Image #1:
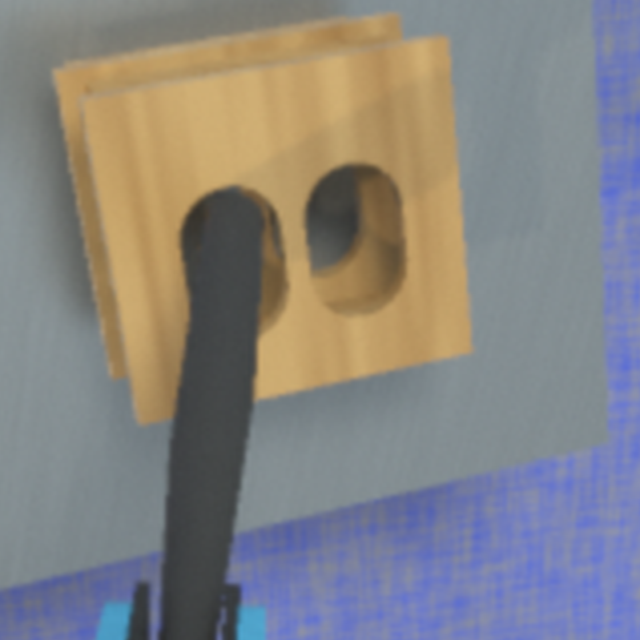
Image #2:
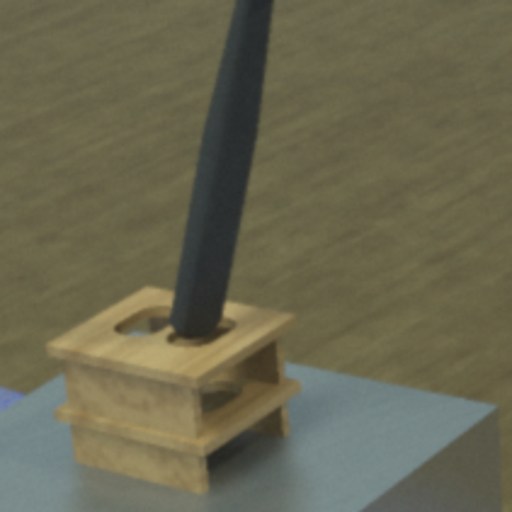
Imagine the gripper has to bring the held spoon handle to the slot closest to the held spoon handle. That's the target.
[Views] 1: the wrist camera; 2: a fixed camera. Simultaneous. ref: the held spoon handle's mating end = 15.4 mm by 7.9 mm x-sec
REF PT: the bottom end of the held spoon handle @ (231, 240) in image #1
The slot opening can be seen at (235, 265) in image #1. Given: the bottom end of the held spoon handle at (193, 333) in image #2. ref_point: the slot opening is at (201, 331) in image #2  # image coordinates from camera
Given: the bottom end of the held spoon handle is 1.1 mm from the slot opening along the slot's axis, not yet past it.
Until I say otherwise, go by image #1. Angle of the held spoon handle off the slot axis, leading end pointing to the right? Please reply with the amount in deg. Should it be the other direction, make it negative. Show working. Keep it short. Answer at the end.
Leading end at (231, 240)
50 mm back along its center line: (215, 384)
If it were straight, that would be at (346, 359)
The difference has a component of 126.3 px to the left
At about 8.84 px/mm, that's 126.3 / 8.84 = 14.3 mm
Its back end leans asin(14.3 / 50) = 17° that way, so its leading end points to the right
So: 17
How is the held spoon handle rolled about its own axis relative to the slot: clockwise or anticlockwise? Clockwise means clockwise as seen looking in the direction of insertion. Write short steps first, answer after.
Across its leading end, its midline runs from (213, 237) to (248, 243)
Matched to the slot, that would run from (213, 242) to (248, 238)
So it's rolled about 18° clockwise
So: Clockwise
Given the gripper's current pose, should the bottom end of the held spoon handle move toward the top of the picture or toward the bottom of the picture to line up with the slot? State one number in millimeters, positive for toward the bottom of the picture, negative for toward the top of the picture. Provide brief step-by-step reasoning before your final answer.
Leading end at (231, 240), slot at (235, 265)
Gap along the axis ≈ 1.1 mm
Pushed straight in, it lands at (229, 238)
Its miss has a component of 27.6 px toward the top of the picture
Scale that way ≈ 7.26 px/mm
Offset = 27.6 / 7.26 = 3.8 mm
So: 3.8
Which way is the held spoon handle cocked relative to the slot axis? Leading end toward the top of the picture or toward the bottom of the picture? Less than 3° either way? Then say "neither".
neither
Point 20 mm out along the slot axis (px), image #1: (275, 309)
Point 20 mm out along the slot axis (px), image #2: (194, 261)
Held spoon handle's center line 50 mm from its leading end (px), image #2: (223, 167)
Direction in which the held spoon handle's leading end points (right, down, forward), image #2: [-0.08, 0.83, 0.55]
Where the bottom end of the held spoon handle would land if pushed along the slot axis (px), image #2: (193, 337)
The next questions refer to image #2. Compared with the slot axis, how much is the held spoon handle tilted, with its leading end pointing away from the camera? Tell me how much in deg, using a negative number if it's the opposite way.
10
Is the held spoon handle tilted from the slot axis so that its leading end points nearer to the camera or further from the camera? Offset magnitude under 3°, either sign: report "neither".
Further
